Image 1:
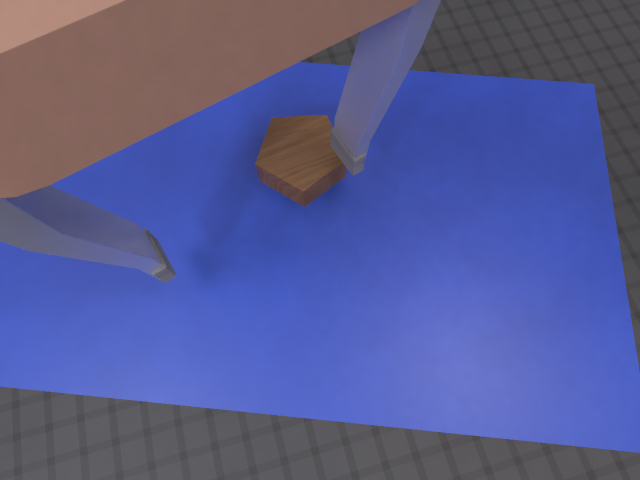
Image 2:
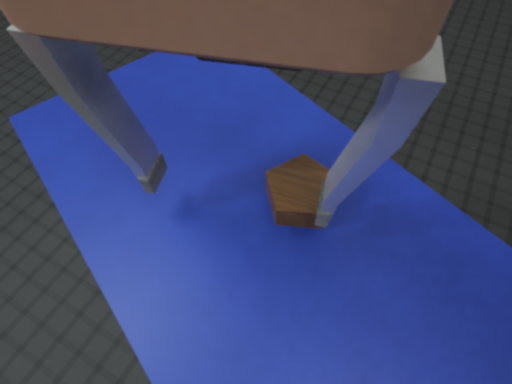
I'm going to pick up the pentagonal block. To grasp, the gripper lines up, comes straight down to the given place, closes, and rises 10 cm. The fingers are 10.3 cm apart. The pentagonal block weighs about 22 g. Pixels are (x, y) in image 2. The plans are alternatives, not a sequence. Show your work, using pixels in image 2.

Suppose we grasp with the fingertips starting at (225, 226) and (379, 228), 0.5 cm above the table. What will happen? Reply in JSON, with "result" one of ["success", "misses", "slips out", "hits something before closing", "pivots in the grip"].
Way in: clear.
The fingers overlap it by 1.5 cm from their tips.
Width at the pads: 3.6 cm
Once gripped, the pads press on it about 20° from head-on.
Weight: about 22 g
Center of mass: (301, 192), 2.0 cm horizontally from the middle of where it's gripped
The pads can hold that.
Answer: {"result": "success"}

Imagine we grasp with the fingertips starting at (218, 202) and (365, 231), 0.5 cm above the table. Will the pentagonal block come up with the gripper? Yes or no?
Way in: clear.
The fingers overlap it by 1.5 cm from their tips.
Width at the pads: 4.1 cm
Once gripped, the pads press on it about 20° from head-on.
Weight: about 22 g
Center of mass: (301, 192), 1.7 cm horizontally from the middle of where it's gripped
The pads can hold that.
Answer: Yes

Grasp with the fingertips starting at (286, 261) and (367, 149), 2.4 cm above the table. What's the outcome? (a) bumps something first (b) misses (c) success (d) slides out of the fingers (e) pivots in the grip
Way in: clear.
Between the pads: nothing. They close 0.4 cm short of it.
Answer: b

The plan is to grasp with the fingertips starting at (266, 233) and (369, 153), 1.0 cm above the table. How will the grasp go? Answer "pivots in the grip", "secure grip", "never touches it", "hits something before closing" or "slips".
Way in: clear.
The fingers overlap it by 1.0 cm from their tips.
Width at the pads: 5.0 cm
Once gripped, the pads press on it head-on.
Weight: about 22 g
Center of mass: (301, 192), 0.8 cm horizontally from the middle of where it's gripped
The pads can hold that.
Answer: secure grip

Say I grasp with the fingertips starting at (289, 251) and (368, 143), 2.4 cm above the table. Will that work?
Way in: clear.
Between the pads: nothing. They close 0.4 cm short of it.
Answer: No.

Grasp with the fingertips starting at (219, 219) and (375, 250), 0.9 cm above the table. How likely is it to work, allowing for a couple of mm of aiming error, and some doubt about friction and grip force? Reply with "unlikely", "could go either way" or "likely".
Way in: clear.
The fingers overlap it by 1.1 cm from their tips.
They only catch its edge, so the first finger pushes it aside.
Answer: unlikely
